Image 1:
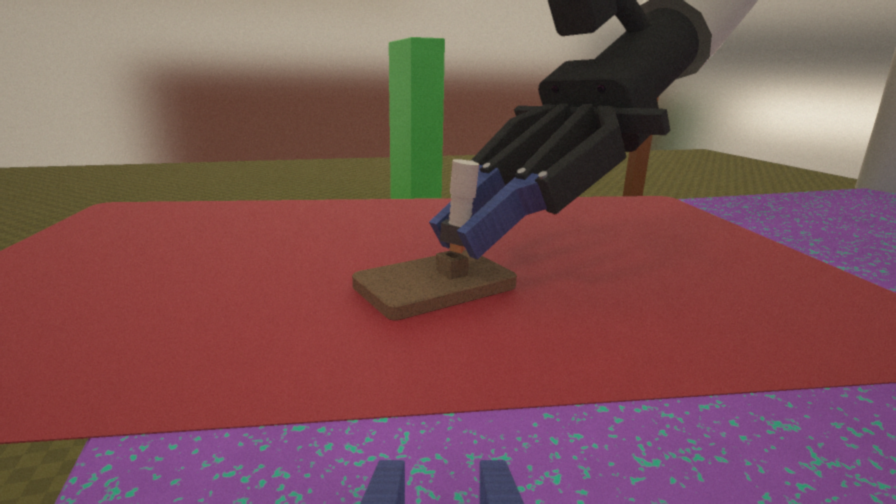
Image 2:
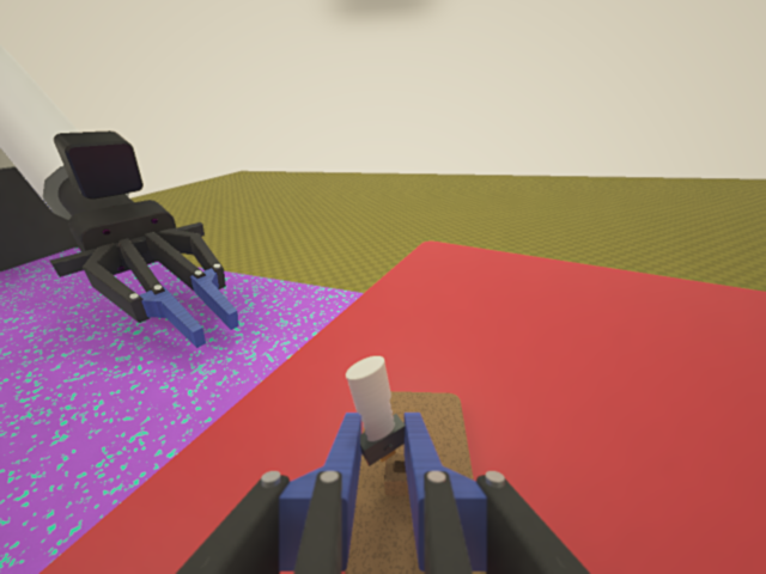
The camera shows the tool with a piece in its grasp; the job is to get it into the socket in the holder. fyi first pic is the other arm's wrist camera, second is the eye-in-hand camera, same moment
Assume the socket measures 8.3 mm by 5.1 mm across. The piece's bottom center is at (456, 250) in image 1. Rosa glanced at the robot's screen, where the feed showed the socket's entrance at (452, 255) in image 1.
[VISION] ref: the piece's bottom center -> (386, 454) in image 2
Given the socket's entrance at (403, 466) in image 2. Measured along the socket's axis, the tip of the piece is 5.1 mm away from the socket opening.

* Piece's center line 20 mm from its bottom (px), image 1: (460, 216)
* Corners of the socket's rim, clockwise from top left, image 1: (444, 253), (451, 252), (460, 256), (452, 258)
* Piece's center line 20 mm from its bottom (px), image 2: (379, 423)
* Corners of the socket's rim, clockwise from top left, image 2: (393, 460), (413, 461), (413, 473), (393, 472)
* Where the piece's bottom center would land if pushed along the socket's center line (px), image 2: (387, 461)
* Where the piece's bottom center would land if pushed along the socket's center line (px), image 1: (456, 259)
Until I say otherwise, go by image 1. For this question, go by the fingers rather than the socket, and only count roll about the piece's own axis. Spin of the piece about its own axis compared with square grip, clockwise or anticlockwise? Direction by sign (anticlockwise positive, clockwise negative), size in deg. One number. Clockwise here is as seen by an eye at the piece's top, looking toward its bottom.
29.5
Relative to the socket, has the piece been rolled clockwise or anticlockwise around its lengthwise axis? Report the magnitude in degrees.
Anticlockwise, 34.2 degrees
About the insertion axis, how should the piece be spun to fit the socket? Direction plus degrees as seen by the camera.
CW 34.2°
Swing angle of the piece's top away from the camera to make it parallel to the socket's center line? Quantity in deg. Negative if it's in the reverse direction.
4.6
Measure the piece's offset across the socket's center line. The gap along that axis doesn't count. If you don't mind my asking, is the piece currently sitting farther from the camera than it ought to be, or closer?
closer
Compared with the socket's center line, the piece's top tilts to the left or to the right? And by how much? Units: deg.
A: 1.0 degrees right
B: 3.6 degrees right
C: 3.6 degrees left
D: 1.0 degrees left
B
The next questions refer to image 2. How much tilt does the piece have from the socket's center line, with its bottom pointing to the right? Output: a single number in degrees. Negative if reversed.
5.9
